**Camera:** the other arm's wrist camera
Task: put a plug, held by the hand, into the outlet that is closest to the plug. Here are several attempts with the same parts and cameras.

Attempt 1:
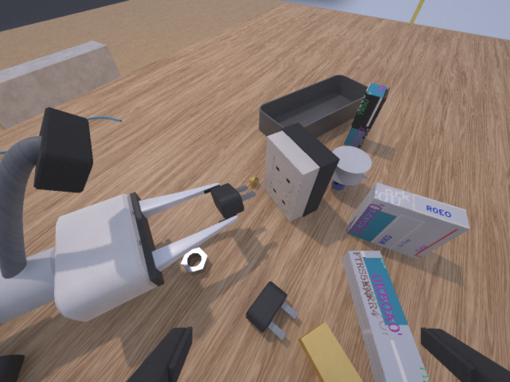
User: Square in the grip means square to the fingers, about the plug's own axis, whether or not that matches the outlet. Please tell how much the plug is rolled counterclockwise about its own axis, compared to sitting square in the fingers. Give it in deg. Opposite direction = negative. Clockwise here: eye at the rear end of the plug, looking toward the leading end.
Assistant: 29
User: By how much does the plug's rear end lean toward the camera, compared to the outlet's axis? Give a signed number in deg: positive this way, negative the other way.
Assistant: -1
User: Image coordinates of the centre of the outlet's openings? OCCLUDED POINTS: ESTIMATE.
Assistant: (282, 174)
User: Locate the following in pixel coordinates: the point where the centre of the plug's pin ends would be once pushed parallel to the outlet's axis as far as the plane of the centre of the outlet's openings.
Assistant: (282, 176)
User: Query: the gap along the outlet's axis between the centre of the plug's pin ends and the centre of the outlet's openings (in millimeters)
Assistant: 43 mm

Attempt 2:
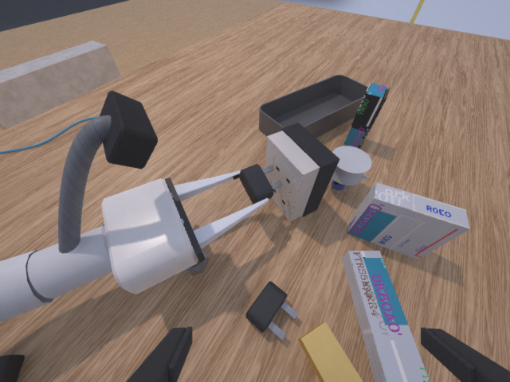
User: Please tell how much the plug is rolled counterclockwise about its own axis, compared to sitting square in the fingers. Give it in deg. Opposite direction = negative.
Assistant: -19
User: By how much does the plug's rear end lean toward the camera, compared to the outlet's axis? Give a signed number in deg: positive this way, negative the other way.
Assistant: 0
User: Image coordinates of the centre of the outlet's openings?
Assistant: (282, 174)
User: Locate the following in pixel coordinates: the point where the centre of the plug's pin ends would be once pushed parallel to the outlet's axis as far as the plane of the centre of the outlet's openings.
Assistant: (280, 174)
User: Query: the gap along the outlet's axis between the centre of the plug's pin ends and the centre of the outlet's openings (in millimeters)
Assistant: 4 mm

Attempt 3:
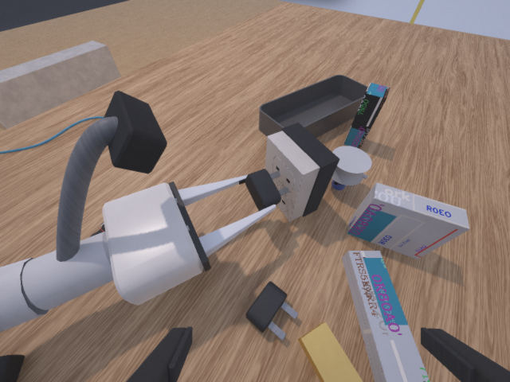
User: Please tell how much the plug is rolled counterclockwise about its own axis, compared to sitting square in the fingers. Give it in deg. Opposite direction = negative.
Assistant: -20
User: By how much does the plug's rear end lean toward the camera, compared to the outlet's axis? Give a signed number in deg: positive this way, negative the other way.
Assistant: 5
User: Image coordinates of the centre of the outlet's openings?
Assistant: (282, 174)
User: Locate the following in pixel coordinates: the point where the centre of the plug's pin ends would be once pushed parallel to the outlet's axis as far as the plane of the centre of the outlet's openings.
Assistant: (285, 180)
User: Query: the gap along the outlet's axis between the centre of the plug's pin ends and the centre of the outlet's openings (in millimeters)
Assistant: 3 mm

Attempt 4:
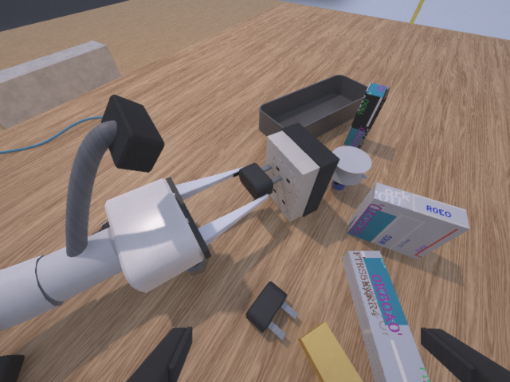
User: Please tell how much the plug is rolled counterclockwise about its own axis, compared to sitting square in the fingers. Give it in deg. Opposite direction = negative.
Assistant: 4
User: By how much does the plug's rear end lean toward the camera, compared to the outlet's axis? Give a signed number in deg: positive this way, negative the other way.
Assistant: 2
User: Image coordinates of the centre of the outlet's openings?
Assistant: (282, 174)
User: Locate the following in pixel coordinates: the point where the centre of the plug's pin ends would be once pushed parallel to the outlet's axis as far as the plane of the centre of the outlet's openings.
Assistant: (276, 171)
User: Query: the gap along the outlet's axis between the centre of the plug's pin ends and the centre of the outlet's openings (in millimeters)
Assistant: 1 mm

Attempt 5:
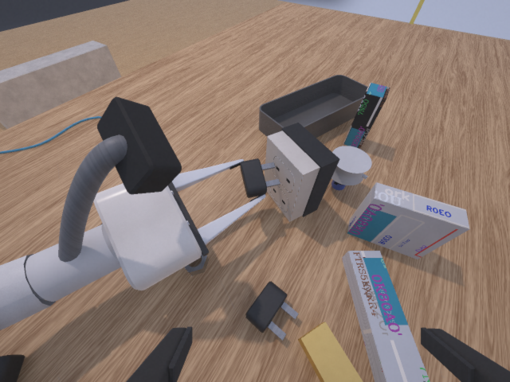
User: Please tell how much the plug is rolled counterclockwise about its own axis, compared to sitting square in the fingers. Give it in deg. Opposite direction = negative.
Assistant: 2
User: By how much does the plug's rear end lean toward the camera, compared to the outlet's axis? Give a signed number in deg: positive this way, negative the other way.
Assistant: -11
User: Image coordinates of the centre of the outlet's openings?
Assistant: (282, 174)
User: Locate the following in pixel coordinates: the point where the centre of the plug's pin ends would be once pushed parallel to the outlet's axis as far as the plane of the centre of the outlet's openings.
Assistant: (279, 172)
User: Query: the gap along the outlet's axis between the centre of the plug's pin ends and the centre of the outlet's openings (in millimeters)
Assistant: 4 mm

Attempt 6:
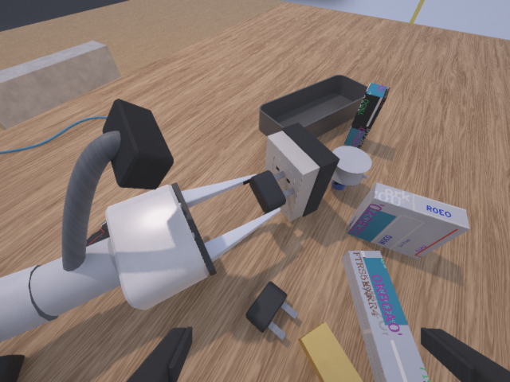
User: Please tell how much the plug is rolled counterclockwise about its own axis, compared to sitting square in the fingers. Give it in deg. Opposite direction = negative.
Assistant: -16
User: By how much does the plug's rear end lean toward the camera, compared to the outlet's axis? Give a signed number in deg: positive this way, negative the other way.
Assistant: 0
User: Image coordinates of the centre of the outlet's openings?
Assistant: (282, 174)
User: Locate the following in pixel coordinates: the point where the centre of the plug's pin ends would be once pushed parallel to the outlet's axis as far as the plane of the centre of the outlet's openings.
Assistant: (289, 181)
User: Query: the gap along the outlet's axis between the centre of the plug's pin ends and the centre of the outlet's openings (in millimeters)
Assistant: 0 mm
